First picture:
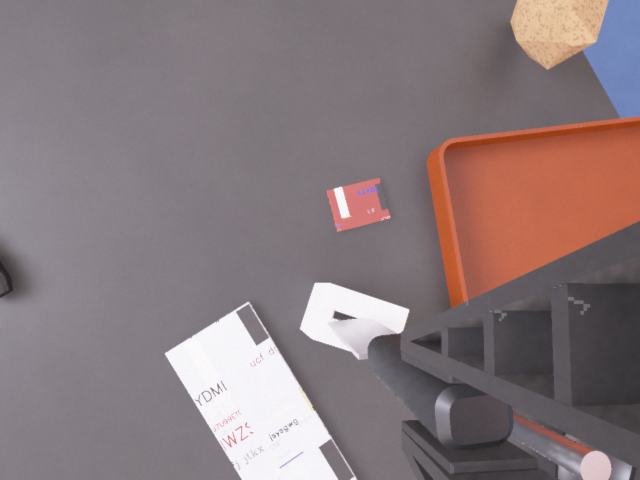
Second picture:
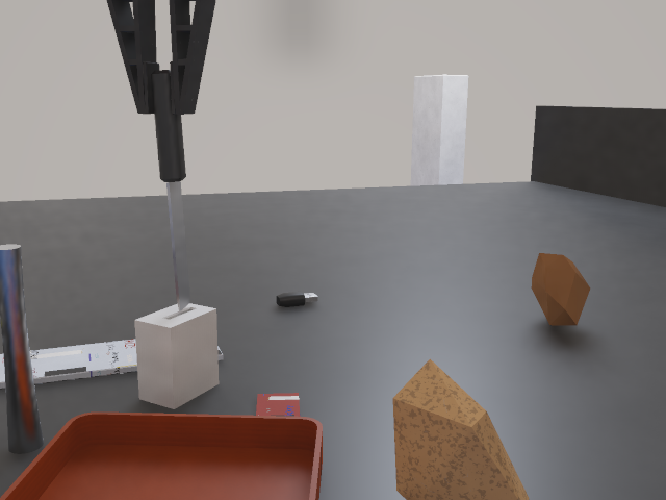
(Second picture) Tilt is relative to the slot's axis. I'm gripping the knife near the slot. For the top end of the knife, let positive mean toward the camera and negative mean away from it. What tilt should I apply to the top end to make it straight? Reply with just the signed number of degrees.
3

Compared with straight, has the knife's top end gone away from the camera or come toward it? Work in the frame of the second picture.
Away

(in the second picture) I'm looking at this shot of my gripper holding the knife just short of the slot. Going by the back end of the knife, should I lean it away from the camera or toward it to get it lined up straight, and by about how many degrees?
Toward the camera, 3°

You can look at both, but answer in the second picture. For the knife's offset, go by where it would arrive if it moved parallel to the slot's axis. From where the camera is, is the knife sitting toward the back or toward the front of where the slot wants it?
back

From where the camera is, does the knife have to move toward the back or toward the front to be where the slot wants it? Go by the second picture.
front

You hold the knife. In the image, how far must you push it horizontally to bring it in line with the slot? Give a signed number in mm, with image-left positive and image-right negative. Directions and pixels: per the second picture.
+2.7 mm

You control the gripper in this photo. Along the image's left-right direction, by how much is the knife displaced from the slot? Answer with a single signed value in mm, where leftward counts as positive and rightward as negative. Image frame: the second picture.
-2.7 mm

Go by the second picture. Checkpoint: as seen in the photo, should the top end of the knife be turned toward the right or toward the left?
right

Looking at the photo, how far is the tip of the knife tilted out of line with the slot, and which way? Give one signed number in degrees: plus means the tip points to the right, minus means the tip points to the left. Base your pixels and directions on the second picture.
2°
